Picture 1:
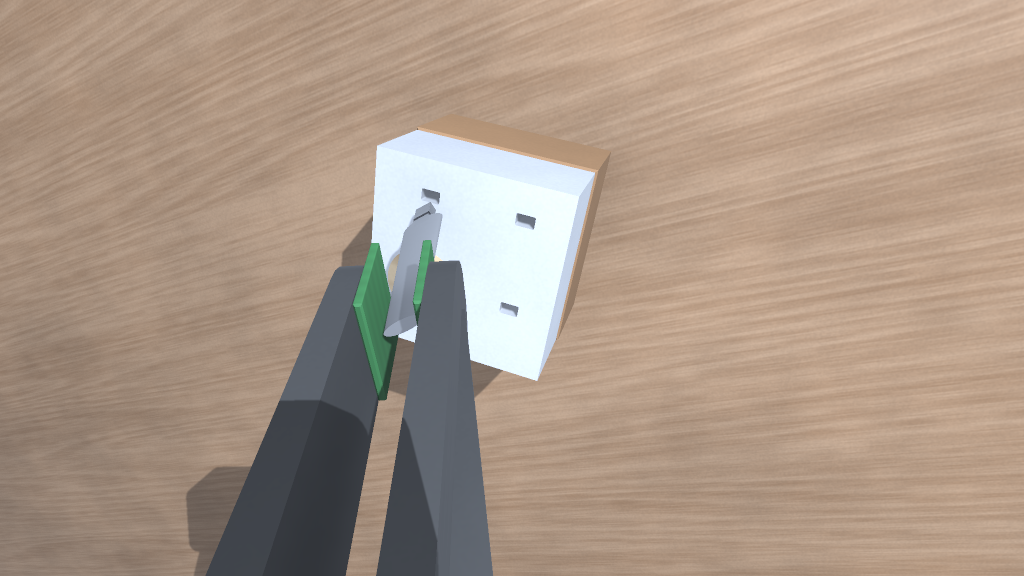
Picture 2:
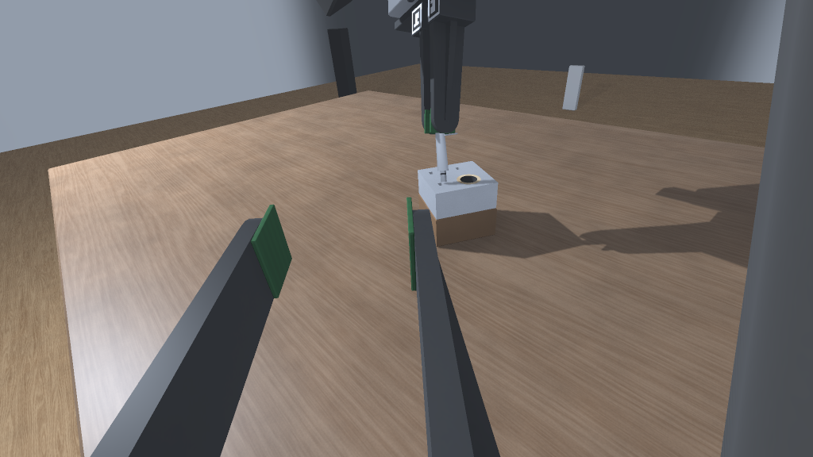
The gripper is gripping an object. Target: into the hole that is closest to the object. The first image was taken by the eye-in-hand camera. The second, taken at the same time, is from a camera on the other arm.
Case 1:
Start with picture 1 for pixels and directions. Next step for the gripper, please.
Tilt the object's rear end 19 degrees left and 6 degrees toward the top of the picture, pivoting on its tip. Roll it 38 degrees clockwise, as seen from its rear end. Shift the object 1 mm right and 3 mm toward the top of the picture. Then slide it straight in.
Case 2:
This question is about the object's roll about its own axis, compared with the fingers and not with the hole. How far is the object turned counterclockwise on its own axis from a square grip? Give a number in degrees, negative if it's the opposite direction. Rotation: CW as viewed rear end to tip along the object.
26
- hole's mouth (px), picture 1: [430, 196]
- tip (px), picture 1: [426, 209]
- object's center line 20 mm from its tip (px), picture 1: [418, 250]
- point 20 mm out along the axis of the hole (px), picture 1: [389, 223]
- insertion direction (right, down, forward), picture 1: [0.28, -0.41, 0.87]
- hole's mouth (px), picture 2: [440, 184]
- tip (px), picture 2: [443, 181]
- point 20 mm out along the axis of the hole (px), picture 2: [439, 158]
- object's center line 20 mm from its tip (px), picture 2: [441, 154]
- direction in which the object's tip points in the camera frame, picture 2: [0.10, 0.97, 0.21]
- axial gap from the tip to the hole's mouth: 2 mm
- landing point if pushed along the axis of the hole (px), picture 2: [443, 183]
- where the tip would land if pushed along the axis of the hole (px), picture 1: [429, 207]
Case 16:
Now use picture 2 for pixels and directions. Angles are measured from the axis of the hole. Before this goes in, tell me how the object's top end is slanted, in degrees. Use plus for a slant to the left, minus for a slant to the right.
+4°
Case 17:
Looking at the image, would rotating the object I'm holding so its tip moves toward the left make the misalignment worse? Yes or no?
No
